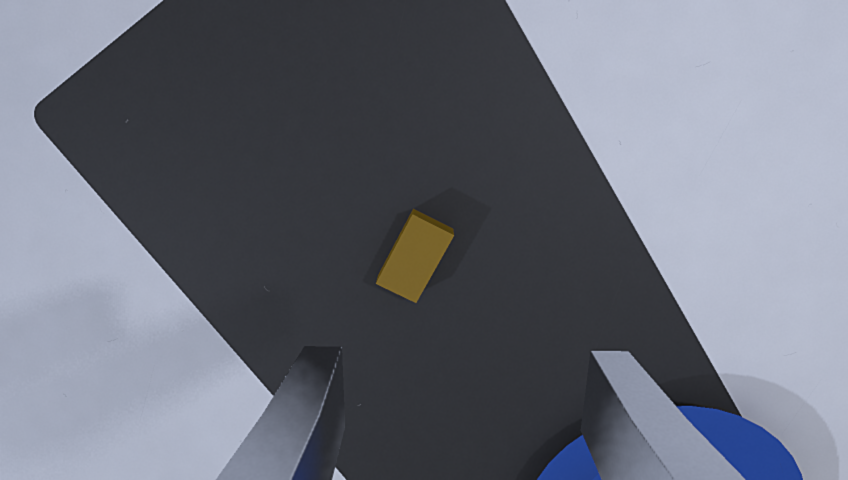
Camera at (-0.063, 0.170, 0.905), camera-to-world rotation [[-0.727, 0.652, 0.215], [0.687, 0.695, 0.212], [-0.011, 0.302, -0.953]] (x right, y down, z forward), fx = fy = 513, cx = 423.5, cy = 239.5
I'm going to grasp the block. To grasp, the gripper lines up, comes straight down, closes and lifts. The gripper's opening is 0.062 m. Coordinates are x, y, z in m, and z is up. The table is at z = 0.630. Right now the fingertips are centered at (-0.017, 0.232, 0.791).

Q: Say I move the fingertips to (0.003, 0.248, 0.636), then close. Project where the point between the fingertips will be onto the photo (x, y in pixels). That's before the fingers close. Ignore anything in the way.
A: (439, 267)

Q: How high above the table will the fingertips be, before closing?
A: 0.006 m

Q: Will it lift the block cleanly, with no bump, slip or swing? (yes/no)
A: no
